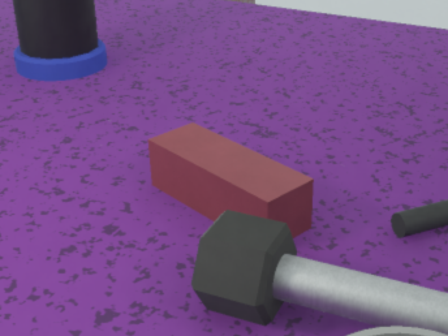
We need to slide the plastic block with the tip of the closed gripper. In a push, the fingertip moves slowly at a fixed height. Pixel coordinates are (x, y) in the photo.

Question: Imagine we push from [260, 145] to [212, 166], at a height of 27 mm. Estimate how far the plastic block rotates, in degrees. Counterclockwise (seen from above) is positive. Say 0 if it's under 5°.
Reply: 16
